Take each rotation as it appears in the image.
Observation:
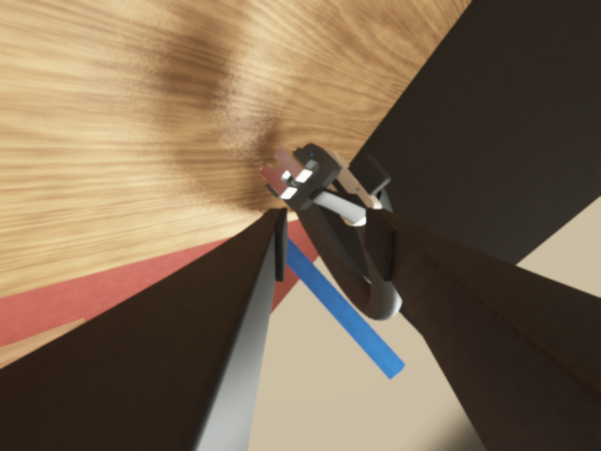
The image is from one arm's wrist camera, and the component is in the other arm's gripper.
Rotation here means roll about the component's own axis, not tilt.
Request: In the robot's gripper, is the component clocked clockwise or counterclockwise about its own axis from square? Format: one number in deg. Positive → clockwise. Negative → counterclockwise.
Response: -6
